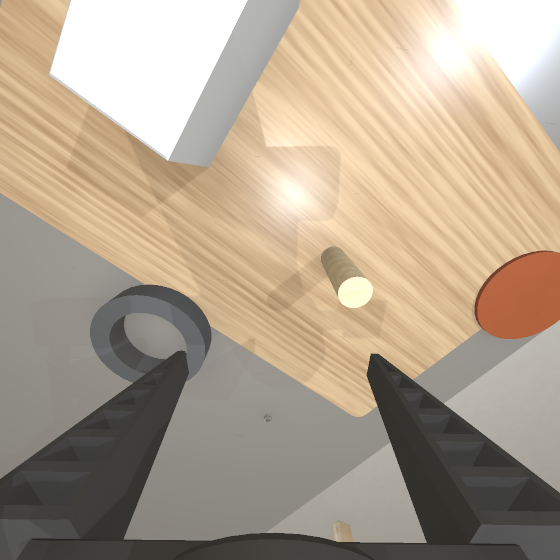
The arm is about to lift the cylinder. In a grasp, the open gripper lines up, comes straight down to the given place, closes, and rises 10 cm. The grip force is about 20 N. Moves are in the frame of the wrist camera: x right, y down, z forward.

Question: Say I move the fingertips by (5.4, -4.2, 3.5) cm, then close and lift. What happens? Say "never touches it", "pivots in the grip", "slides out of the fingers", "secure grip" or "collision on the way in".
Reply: secure grip

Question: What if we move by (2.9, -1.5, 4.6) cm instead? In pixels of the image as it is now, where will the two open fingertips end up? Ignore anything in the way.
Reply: (249, 321) and (384, 323)

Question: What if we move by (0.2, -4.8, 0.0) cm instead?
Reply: (189, 276) and (371, 279)
